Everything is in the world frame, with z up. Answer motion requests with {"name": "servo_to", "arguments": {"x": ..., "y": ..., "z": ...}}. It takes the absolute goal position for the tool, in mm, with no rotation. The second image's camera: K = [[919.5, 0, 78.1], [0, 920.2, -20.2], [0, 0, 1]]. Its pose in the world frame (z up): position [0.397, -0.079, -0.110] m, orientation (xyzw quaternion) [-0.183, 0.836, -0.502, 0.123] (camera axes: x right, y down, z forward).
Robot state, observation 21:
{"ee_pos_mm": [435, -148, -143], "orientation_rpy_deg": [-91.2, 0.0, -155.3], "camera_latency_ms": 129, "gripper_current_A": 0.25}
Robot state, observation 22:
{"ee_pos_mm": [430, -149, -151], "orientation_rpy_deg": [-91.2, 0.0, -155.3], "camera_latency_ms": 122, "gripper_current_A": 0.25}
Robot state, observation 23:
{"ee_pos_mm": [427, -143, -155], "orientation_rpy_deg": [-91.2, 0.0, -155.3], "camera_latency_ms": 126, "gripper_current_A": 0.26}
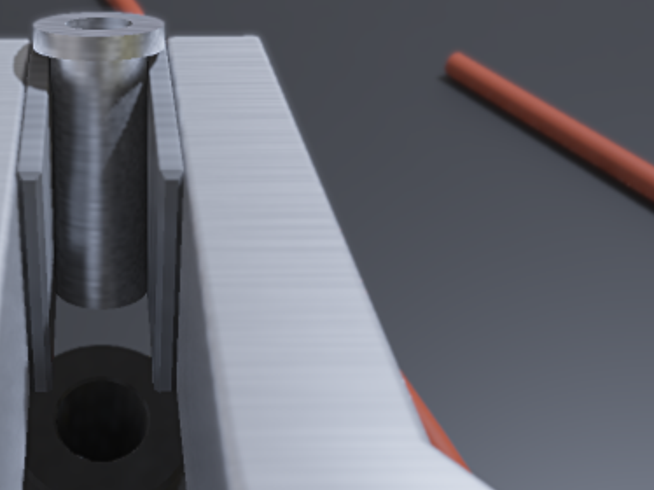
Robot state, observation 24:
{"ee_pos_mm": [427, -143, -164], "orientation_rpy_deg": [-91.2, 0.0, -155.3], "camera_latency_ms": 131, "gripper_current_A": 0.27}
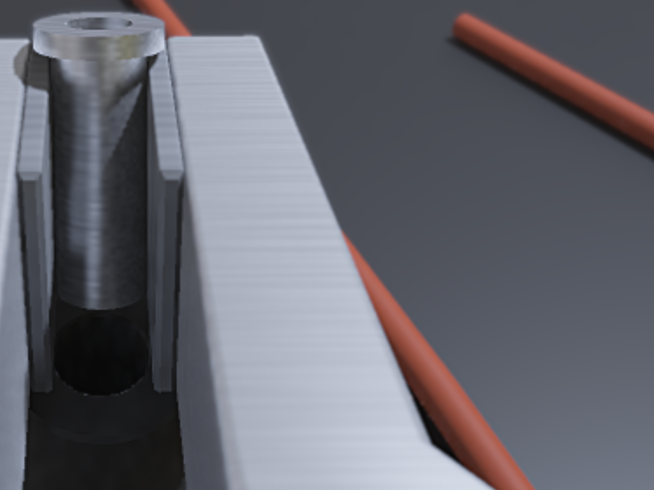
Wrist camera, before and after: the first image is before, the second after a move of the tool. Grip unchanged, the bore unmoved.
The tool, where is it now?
[427, -143, -164]
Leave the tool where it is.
{"name": "servo_to", "arguments": {"x": 427, "y": -143, "z": -164}}
